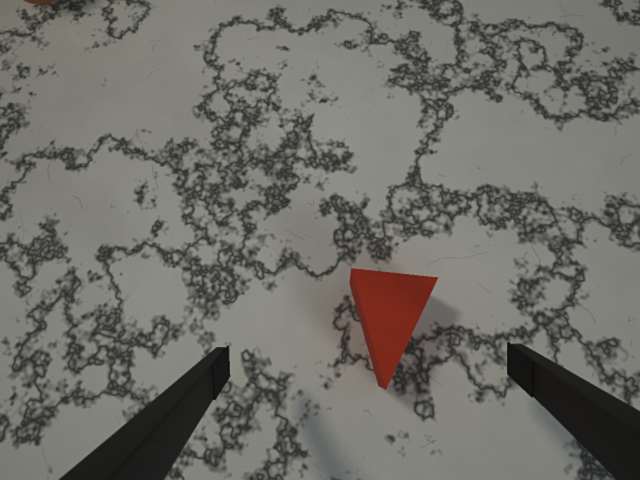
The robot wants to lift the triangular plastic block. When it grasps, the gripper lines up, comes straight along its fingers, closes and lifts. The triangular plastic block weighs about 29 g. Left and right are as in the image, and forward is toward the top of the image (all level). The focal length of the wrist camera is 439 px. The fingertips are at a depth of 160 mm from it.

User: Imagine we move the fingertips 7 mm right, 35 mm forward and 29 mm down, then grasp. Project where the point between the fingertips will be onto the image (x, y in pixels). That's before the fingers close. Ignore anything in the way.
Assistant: (375, 279)

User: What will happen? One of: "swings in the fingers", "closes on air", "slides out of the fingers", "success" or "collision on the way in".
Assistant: success

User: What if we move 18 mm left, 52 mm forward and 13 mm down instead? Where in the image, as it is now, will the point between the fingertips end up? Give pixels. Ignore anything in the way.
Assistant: (319, 235)

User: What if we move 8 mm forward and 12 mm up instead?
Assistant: (368, 334)
